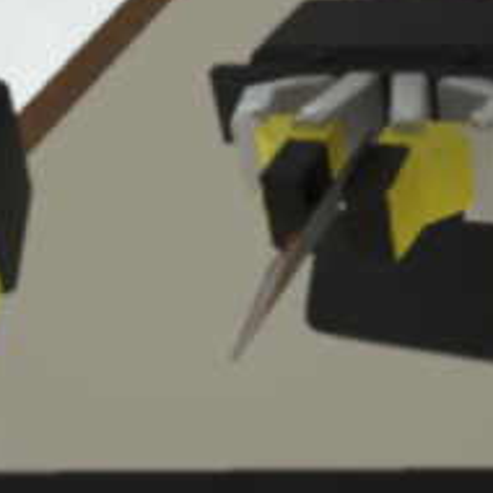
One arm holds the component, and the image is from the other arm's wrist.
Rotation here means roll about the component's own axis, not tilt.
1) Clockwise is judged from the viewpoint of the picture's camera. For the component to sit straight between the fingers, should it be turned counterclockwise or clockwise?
counterclockwise

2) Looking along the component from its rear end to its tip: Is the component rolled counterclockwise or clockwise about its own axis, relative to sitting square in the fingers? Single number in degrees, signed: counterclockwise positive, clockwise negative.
27

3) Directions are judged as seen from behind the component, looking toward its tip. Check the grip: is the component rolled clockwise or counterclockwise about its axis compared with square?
counterclockwise

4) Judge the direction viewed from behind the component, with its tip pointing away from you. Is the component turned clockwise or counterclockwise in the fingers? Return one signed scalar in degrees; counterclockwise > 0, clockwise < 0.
27

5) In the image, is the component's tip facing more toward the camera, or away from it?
toward
